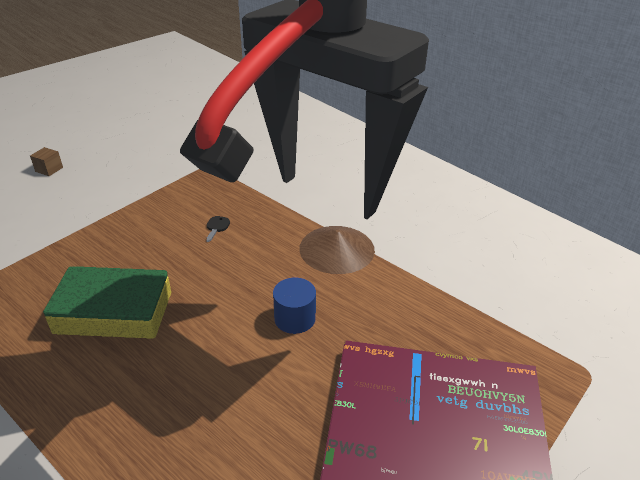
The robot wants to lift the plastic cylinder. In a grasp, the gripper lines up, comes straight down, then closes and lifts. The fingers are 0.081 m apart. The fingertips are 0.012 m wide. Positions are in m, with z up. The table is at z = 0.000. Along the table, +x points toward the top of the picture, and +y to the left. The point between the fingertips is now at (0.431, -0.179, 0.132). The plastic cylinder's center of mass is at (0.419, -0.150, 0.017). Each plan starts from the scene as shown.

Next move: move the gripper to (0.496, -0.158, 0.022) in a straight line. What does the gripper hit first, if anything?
Nothing

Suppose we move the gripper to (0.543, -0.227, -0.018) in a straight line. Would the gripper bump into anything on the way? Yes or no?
Yes

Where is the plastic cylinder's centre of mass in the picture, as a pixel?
(294, 305)

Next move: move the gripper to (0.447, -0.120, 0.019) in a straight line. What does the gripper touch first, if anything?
The plastic cylinder

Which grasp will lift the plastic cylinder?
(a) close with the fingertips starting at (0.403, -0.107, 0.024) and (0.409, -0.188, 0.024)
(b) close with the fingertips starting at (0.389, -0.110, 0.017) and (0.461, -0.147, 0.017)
(a)

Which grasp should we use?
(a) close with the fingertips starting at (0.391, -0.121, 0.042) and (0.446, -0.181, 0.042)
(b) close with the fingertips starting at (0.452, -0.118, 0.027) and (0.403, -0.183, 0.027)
(b)

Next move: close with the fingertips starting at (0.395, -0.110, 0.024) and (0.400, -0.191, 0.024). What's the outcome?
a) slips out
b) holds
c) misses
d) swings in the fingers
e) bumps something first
a

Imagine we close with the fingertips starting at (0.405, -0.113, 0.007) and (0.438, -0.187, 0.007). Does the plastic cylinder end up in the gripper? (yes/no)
yes

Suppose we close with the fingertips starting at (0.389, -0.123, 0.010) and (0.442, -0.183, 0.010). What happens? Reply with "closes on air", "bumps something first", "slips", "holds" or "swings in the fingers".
holds

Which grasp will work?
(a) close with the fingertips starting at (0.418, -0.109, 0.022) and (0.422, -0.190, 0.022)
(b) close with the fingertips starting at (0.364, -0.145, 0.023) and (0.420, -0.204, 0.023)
(a)
